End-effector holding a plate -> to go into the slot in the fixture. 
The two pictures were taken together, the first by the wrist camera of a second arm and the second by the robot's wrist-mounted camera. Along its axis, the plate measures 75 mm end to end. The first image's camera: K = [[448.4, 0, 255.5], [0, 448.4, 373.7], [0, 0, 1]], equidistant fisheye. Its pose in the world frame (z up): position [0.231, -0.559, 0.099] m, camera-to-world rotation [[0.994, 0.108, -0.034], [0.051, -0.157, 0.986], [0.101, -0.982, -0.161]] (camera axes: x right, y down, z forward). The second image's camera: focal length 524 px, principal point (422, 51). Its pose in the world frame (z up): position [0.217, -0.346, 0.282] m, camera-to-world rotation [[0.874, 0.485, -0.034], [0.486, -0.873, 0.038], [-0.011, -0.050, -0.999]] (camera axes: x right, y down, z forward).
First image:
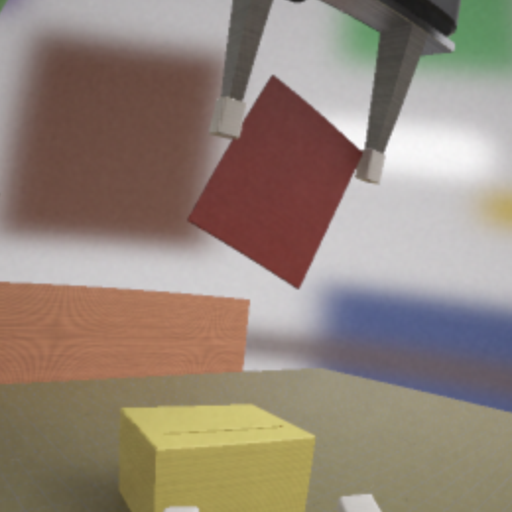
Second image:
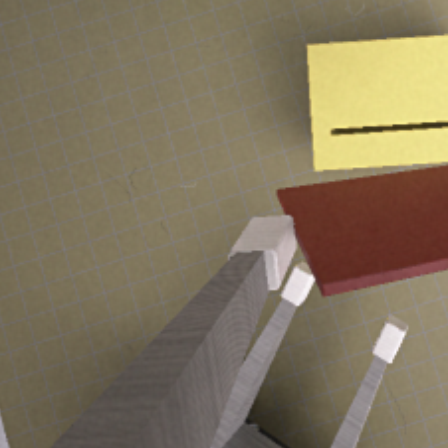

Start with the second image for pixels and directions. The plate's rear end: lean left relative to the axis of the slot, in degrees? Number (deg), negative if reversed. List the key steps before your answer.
Leading end at (369, 179)
50 mm back along its center line: (428, 221)
If it were straight, that would be at (343, 224)
The difference has a component of 83.3 px right
At about 4.52 px/mm, that's 83.3 / 4.52 = 18.4 mm
Its rear end leans asin(18.4 / 50) = 22° that way, so its leading end points left
Answer: -22

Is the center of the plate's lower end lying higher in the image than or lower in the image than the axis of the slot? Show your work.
Leading end at (369, 179), slot at (392, 128)
Gap along the axis ≈ 73.0 mm
Pushed straight in, it lands at (387, 147)
Its miss has a component of 19.9 px toward the bottom of the picture
Scale that way ≈ 2.21 px/mm
Offset = 19.9 / 2.21 = 9.0 mm
Answer: lower
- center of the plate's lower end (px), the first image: (246, 256)
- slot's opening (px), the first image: (226, 429)
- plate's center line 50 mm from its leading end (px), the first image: (298, 156)
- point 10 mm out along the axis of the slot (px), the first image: (228, 407)
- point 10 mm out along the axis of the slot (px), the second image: (391, 130)
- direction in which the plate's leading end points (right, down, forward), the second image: [-0.36, 0.04, 0.93]
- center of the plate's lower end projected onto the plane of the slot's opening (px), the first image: (229, 436)

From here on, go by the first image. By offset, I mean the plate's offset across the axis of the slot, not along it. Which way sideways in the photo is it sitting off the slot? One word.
right

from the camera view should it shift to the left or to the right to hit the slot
to the left
